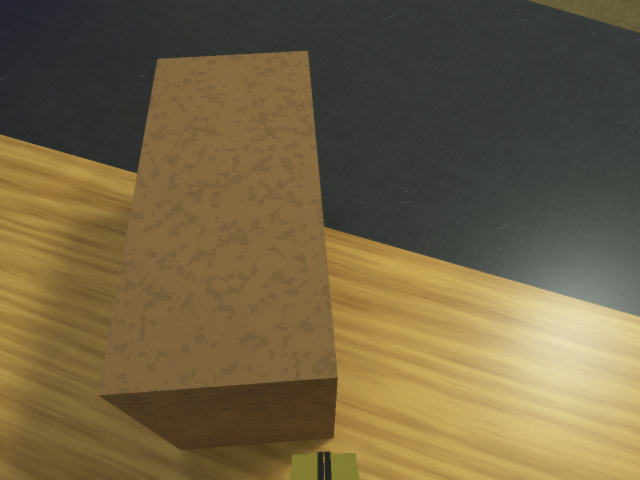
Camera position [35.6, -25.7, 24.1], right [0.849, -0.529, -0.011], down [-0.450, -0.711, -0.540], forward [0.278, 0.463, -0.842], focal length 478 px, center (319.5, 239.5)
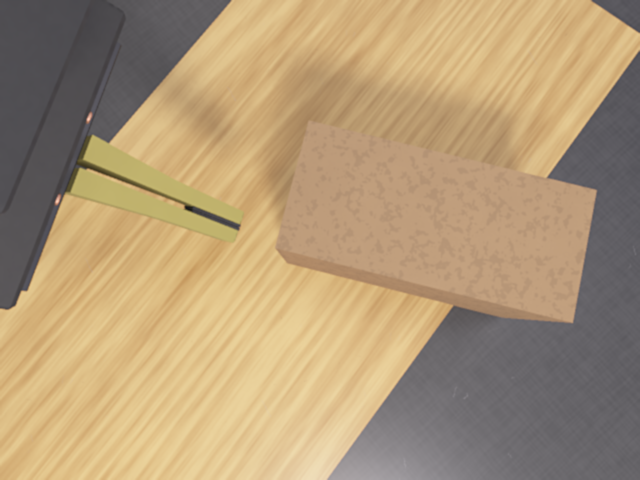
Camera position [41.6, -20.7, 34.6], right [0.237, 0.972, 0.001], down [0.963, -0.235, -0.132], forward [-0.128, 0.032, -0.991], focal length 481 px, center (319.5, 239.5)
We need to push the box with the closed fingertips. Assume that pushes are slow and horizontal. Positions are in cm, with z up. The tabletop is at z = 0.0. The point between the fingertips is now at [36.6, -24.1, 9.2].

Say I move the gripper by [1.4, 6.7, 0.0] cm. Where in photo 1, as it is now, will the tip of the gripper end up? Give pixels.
[256, 269]

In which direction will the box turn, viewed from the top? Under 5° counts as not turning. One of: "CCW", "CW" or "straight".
straight

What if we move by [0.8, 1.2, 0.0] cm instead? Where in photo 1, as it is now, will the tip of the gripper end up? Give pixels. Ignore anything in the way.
[325, 414]

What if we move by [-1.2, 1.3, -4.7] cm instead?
[277, 471]

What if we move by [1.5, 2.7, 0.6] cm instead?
[319, 352]

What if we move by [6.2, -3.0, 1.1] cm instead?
[577, 430]

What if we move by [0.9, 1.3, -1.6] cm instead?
[326, 420]
